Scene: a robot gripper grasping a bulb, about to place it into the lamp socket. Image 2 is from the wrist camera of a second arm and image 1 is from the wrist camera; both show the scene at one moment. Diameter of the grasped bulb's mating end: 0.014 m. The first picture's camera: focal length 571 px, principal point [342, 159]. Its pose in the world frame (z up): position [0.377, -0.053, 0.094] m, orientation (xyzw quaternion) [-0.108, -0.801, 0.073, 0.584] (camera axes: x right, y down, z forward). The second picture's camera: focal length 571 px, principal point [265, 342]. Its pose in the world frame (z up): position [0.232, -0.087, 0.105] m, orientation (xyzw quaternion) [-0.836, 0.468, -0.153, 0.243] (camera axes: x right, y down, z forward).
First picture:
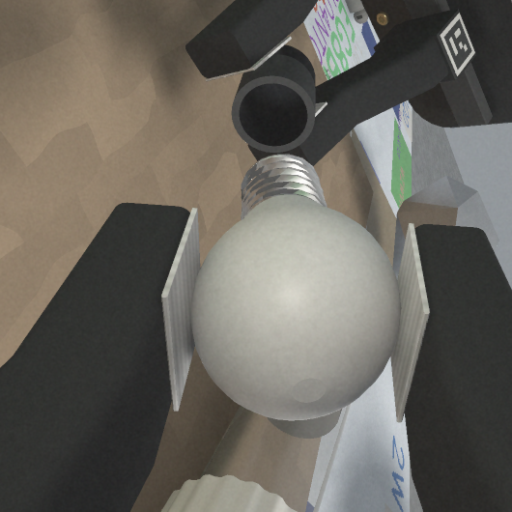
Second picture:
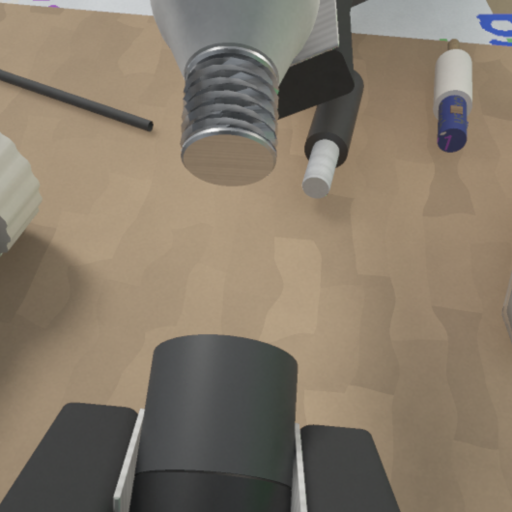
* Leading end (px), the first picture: [280, 187]
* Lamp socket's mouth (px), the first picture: [273, 115]
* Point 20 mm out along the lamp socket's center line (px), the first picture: [266, 157]
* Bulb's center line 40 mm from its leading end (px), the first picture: [305, 366]
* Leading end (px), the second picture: [228, 162]
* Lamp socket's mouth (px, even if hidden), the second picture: [225, 362]
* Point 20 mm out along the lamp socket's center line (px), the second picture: [239, 227]
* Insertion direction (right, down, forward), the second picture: [-0.07, 0.92, -0.38]
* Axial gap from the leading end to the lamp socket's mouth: 29 mm
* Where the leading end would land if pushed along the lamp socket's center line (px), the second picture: [206, 354]
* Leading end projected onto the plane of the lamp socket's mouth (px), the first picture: [288, 120]
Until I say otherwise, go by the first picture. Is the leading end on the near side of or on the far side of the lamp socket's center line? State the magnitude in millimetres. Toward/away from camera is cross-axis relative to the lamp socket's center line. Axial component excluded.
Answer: Far side, 1 mm
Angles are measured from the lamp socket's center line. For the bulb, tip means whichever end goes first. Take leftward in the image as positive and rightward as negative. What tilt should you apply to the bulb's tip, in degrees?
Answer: -7°
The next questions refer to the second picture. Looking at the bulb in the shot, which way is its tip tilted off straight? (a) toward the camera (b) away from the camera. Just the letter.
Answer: b
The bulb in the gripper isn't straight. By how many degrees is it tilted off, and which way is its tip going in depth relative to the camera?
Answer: 6°, tip away from the camera
